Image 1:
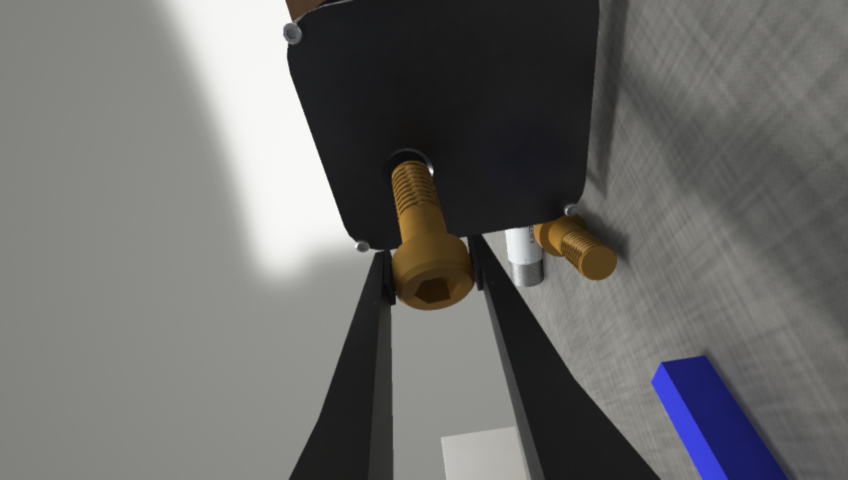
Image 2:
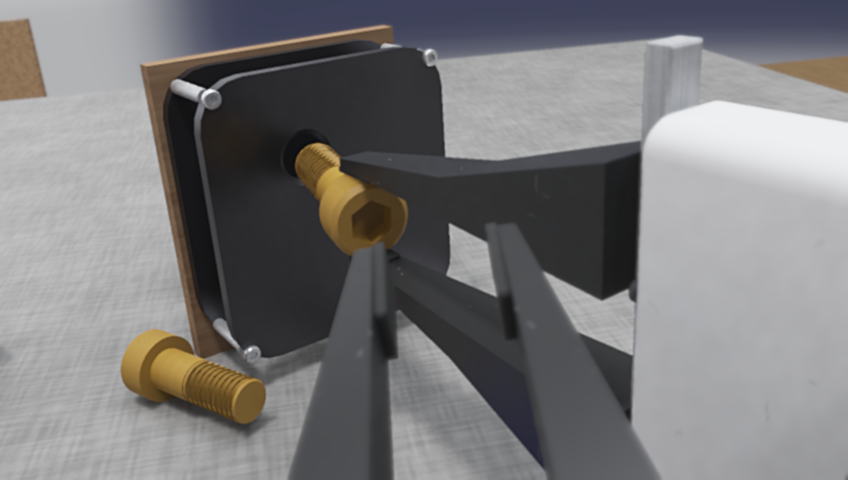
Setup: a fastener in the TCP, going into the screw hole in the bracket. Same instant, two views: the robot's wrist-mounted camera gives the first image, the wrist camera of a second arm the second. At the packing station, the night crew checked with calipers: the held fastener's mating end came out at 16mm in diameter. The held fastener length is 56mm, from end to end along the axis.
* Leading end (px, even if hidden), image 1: (411,175)
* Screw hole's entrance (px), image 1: (407,172)
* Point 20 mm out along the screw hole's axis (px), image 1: (408,196)
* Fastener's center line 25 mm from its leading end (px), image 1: (421,219)
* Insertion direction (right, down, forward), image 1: [-0.06, -0.59, 0.81]
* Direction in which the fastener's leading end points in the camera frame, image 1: [-0.16, -0.73, 0.67]
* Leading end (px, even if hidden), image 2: (316,164)
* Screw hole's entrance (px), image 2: (306,157)
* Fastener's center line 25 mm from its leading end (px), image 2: (338,187)
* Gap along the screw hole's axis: 5.2 mm
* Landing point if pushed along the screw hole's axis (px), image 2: (309,161)
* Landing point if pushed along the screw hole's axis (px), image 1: (410,170)
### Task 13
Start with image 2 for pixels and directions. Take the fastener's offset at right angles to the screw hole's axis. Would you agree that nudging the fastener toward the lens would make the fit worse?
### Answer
No
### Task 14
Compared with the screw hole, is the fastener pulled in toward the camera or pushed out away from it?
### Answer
Pushed out
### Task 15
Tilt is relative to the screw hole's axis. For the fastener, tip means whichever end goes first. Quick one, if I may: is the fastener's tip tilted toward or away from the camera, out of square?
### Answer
Away
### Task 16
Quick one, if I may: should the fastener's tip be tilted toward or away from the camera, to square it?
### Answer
Toward
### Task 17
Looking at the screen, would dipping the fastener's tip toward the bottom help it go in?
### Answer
Yes
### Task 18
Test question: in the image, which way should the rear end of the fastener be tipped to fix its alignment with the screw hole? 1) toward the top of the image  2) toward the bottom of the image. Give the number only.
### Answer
1
